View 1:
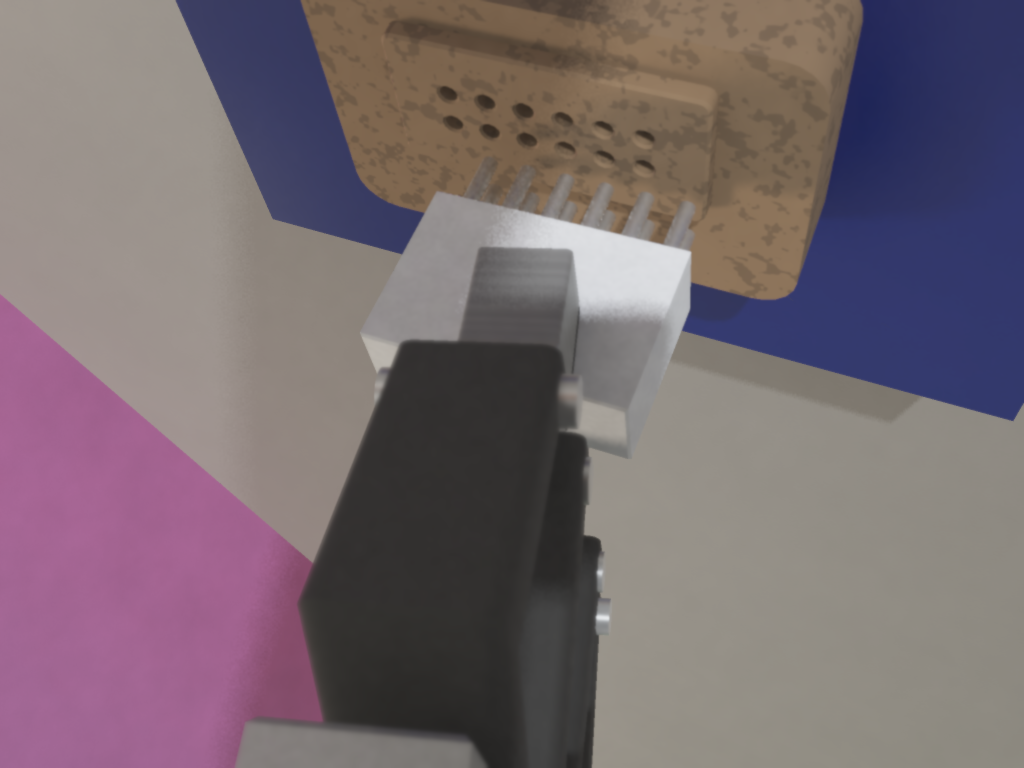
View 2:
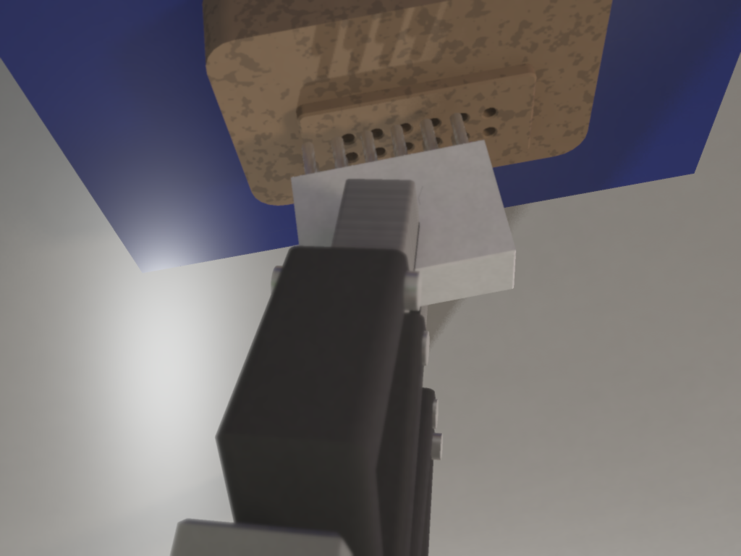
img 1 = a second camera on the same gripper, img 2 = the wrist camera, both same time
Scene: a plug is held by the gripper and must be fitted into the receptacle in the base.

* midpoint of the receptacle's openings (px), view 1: [544, 131]
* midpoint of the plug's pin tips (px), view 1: [587, 197]
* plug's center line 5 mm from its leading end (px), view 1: [573, 228]
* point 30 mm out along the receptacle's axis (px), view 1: [446, 325]
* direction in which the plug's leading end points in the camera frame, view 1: [0.38, -0.82, 0.44]
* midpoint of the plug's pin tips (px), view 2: [382, 141]
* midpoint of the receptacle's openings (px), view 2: [419, 136]
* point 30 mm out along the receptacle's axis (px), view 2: [452, 276]
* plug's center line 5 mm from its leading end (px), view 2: [387, 163]
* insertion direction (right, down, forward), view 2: [-0.15, -0.84, 0.52]
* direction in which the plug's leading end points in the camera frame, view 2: [-0.15, -0.84, 0.52]
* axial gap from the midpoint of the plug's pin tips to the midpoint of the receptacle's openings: 0.4 cm
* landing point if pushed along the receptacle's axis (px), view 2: [379, 123]
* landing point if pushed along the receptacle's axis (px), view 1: [599, 172]
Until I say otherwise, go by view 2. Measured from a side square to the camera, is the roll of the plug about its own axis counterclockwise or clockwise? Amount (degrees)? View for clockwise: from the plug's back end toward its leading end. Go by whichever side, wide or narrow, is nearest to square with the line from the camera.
clockwise, 1°
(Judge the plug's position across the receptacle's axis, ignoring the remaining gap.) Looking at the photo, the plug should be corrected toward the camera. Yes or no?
No
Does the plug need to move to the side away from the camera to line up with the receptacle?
Yes
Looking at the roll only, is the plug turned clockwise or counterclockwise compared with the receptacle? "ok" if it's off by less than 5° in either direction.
ok
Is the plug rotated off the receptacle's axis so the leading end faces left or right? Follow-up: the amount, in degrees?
0°
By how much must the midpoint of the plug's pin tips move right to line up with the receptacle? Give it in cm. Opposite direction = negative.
0.6
